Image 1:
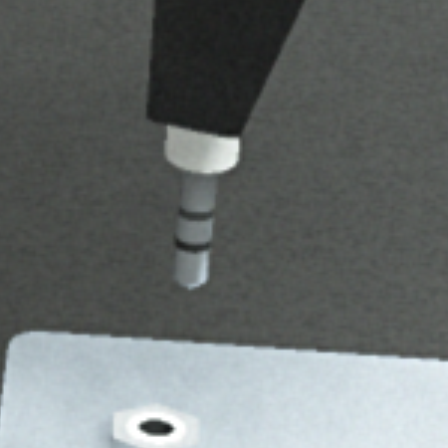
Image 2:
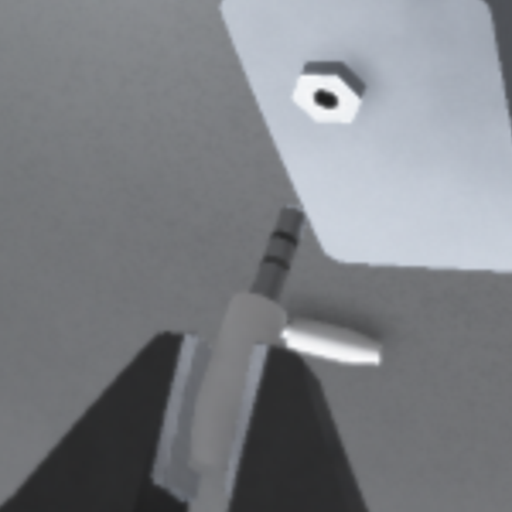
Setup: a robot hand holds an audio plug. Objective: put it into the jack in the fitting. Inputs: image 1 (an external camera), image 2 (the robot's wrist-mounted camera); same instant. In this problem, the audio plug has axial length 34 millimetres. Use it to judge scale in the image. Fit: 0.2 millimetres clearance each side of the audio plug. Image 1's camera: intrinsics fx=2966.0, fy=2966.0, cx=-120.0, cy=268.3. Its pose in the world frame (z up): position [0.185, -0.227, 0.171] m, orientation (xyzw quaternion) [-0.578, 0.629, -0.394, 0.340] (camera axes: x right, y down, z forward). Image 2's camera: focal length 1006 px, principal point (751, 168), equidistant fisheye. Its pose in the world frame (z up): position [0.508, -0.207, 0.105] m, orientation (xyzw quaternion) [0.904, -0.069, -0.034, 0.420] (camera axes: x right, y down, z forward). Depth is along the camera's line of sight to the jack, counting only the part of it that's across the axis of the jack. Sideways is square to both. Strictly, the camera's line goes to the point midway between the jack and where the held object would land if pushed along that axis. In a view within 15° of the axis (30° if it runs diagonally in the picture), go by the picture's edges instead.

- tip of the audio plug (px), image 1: (188, 281)
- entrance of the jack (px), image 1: (156, 428)
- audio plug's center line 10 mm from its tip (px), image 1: (197, 192)
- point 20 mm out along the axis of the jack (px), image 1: (170, 251)
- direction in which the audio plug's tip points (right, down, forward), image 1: [-0.03, 0.86, 0.50]
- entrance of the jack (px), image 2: (326, 99)
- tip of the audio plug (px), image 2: (295, 211)
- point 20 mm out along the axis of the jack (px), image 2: (282, 222)
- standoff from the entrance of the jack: 16.8 mm
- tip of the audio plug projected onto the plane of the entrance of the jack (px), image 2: (331, 110)
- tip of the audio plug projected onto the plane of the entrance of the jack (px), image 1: (176, 428)

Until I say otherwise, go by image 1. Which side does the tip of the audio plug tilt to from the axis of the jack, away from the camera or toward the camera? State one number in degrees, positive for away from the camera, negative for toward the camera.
3

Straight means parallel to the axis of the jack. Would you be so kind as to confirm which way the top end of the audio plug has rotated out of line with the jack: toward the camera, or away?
Toward

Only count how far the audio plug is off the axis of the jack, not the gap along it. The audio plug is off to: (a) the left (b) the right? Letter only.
b

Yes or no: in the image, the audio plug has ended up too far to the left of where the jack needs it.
No
